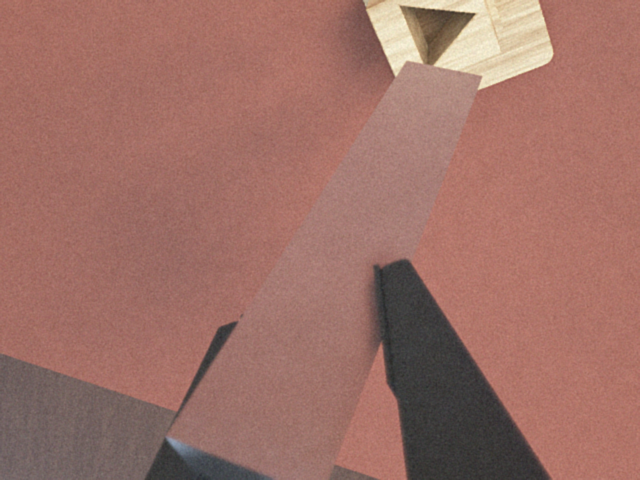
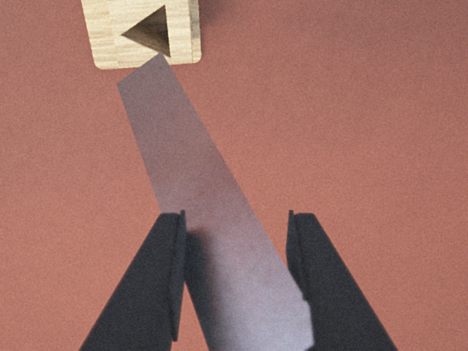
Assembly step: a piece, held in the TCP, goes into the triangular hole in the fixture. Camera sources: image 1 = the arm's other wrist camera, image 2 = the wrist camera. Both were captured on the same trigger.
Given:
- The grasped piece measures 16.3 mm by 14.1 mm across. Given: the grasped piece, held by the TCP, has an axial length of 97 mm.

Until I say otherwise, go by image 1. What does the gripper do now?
Swing the piece's rear end 12° right, pivoting on its tip. Shift the piece 1 mm left. Then push it straight in.
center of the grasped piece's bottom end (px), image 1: (440, 88)
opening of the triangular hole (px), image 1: (433, 32)
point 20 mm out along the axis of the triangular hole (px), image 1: (433, 58)
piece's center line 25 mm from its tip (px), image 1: (412, 144)
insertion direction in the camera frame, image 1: [0.15, -0.59, 0.80]
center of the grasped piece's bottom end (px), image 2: (148, 79)
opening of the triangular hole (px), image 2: (152, 33)
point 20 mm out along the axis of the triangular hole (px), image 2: (152, 53)
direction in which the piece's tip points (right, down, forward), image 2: [-0.35, -0.59, 0.73]
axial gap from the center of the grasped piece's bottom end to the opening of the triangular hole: 40 mm
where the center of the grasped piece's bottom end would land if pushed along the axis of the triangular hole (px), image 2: (148, 33)
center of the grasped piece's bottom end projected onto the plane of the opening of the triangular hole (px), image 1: (439, 29)
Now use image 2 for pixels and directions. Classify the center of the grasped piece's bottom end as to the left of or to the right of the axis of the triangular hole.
left
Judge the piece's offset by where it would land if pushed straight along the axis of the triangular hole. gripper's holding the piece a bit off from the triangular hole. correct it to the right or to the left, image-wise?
to the right
